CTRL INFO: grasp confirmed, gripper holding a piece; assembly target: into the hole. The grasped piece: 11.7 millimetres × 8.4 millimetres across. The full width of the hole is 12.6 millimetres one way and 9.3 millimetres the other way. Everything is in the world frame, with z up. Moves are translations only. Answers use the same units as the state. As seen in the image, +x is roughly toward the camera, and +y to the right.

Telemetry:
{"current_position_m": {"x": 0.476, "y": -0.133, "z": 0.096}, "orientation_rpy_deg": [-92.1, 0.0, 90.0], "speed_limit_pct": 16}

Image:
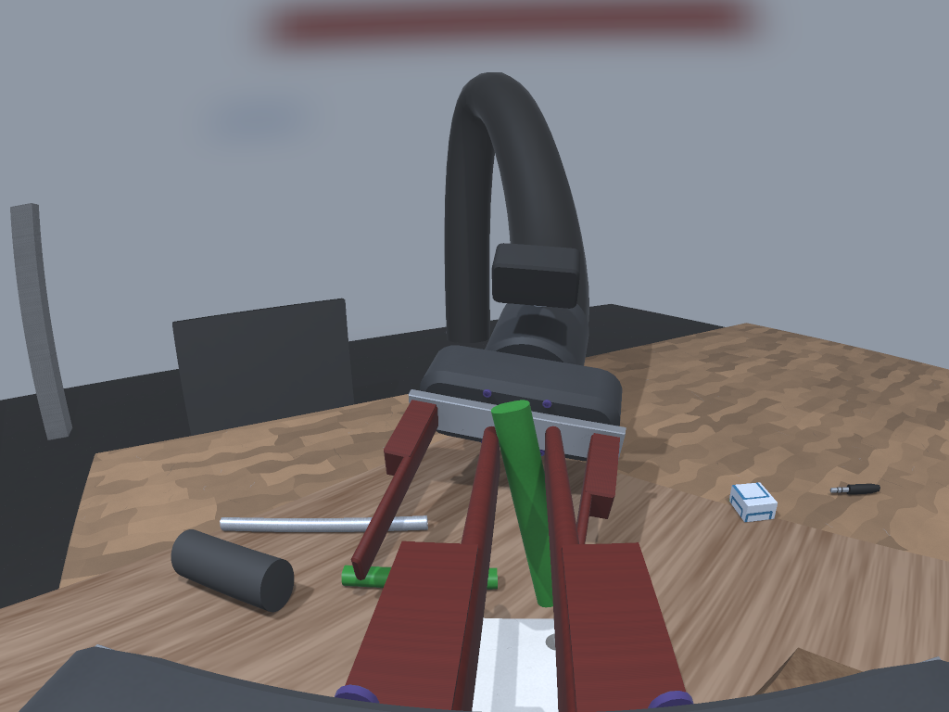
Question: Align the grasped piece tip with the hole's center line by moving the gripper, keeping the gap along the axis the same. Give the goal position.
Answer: {"x": 0.481, "y": -0.129, "z": 0.096}
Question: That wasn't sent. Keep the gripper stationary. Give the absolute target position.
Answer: {"x": 0.476, "y": -0.133, "z": 0.096}
